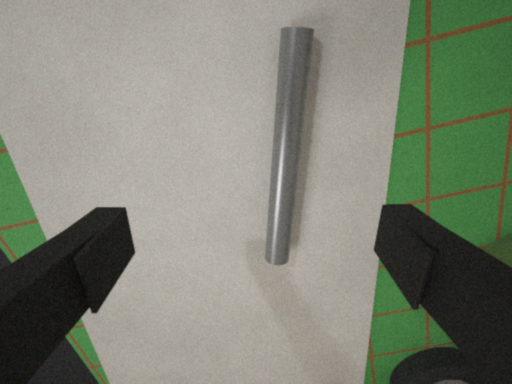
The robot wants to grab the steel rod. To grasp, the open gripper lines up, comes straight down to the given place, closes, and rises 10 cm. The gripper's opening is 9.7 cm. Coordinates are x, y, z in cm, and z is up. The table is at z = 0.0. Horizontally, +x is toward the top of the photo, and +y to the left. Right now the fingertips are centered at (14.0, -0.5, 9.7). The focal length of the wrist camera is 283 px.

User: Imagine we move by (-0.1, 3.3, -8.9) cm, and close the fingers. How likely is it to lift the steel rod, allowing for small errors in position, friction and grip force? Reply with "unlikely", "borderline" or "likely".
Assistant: unlikely

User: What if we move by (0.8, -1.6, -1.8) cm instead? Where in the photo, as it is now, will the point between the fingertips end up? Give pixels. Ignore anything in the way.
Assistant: (291, 191)

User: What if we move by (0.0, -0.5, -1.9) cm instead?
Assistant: (265, 207)

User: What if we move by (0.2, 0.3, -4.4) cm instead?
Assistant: (248, 182)

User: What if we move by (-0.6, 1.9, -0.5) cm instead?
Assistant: (210, 235)
